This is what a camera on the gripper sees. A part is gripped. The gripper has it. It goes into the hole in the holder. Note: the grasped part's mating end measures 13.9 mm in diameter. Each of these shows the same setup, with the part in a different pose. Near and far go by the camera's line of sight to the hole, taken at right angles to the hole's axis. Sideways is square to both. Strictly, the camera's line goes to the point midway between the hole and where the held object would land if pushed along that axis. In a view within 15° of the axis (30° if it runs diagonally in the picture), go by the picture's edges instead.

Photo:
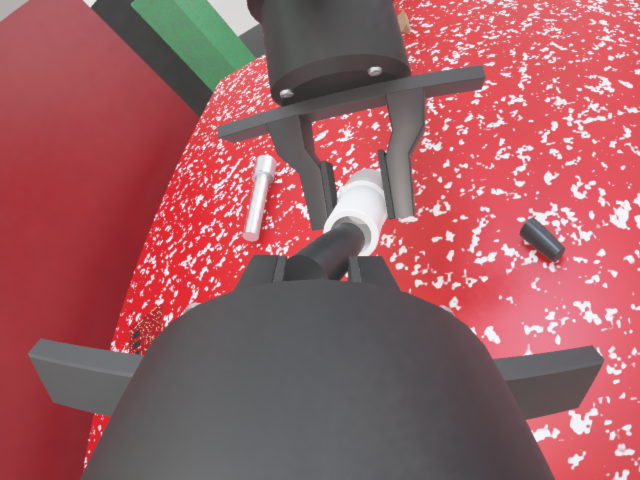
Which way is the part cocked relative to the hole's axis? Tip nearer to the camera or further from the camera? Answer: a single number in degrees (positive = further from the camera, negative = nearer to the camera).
-7
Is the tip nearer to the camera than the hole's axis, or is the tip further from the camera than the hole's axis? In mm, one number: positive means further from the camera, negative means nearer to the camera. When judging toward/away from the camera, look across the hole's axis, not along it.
0.0
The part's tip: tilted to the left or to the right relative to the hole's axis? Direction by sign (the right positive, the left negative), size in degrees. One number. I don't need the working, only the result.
14
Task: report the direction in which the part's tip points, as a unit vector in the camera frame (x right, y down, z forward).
[0.49, -0.41, 0.77]

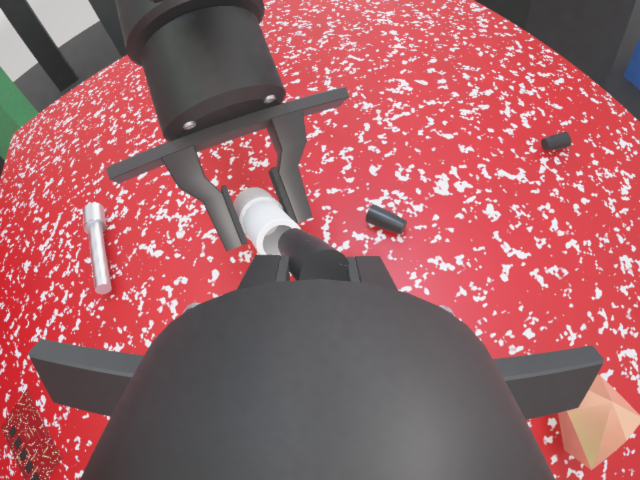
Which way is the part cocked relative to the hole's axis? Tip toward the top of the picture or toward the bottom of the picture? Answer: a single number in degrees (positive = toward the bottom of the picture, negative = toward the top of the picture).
3
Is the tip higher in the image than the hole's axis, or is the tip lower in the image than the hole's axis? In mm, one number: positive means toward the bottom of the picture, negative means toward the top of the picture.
-5.6
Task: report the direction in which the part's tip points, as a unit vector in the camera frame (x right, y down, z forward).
[-0.37, -0.29, 0.88]

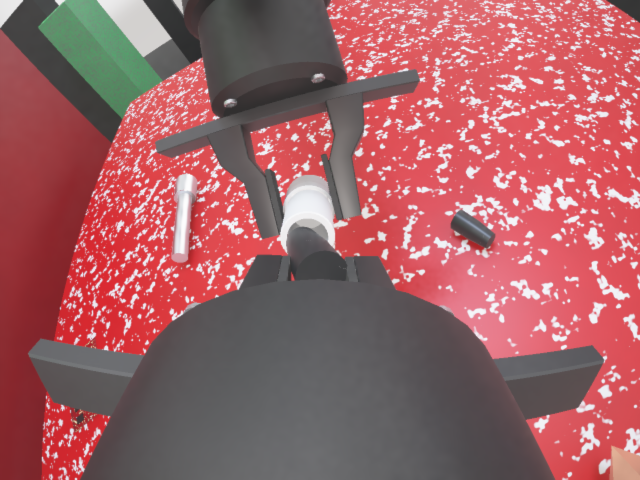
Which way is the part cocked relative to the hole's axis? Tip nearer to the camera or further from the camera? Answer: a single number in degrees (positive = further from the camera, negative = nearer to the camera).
4
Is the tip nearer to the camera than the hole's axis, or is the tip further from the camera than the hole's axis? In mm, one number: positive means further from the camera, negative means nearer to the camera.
1.1
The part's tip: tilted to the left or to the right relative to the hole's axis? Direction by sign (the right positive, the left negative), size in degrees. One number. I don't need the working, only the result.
-13
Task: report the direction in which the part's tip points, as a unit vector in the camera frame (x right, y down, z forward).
[-0.24, -0.32, 0.92]

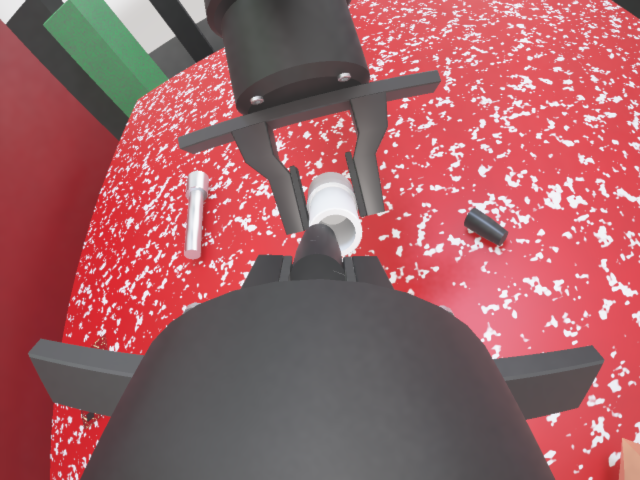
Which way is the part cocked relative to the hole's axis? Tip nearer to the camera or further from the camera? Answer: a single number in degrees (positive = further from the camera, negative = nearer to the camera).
0
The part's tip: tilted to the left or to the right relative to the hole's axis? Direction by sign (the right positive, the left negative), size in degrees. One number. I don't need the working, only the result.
1
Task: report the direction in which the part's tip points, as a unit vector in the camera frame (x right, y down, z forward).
[0.02, -0.39, 0.92]

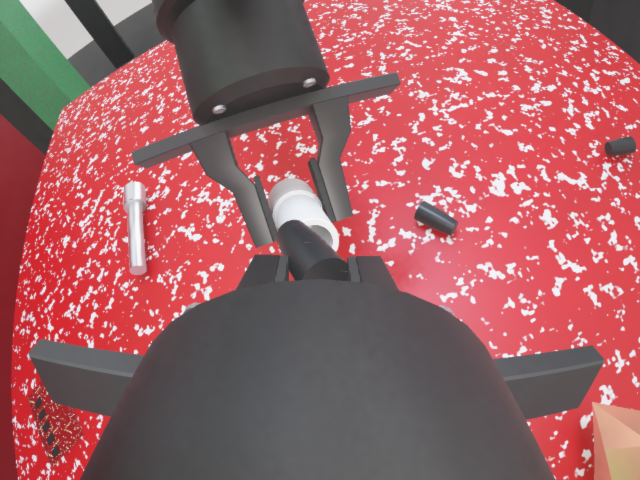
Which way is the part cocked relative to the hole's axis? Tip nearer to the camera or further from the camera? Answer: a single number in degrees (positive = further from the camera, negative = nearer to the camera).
-10
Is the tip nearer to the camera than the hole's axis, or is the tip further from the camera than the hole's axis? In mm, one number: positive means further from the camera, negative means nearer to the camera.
-7.1
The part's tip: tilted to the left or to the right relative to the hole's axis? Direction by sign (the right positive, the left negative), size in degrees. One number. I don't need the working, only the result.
-8
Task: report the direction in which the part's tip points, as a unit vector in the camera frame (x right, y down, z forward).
[-0.39, -0.47, 0.79]

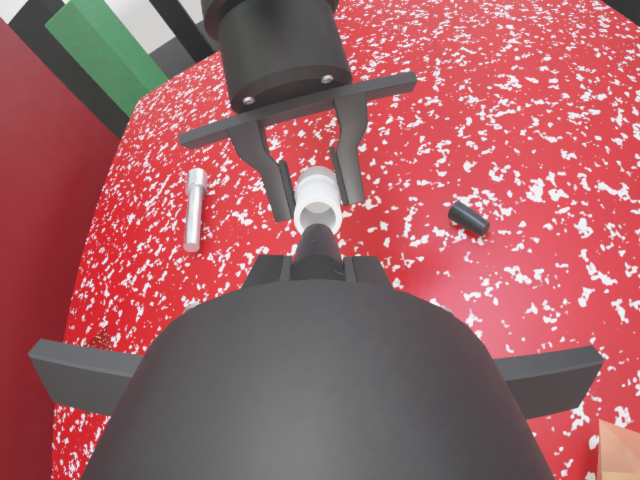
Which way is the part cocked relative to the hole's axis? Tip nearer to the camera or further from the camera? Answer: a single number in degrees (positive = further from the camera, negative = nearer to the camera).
0
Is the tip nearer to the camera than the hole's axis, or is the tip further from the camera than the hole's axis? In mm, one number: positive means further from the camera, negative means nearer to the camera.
0.0
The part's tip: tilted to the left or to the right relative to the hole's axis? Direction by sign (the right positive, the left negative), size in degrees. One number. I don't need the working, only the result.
0
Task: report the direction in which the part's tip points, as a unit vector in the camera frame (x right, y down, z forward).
[0.00, -0.39, 0.92]

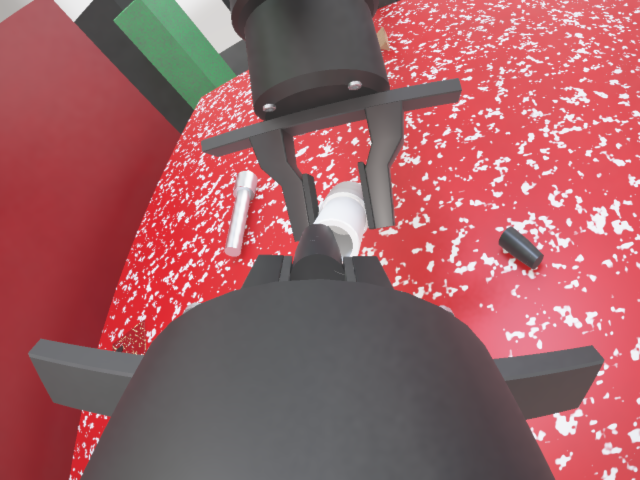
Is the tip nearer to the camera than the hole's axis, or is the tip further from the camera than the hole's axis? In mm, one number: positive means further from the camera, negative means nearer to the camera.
-0.7
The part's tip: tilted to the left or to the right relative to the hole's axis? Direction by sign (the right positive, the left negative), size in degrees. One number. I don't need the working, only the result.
-11
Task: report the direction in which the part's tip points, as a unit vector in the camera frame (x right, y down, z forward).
[0.00, -0.39, 0.92]

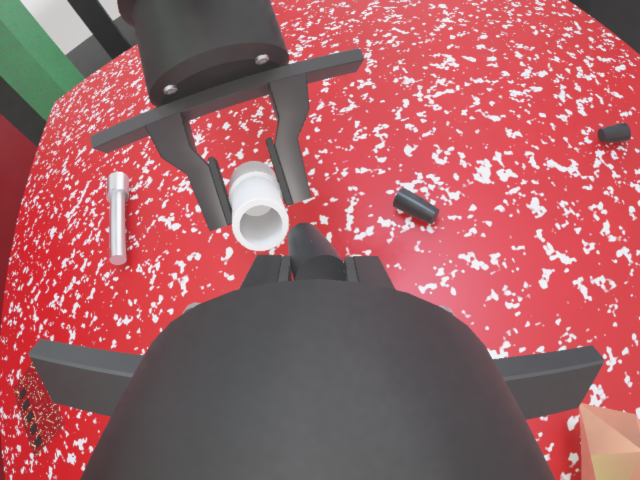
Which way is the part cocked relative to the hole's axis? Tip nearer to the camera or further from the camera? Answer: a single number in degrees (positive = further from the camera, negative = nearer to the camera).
0
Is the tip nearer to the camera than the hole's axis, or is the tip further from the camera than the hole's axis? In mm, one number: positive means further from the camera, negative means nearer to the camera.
8.8
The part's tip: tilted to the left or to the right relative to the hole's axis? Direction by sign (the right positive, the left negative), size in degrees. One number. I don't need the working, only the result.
0
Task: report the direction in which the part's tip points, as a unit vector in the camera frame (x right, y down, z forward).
[-0.22, -0.41, 0.89]
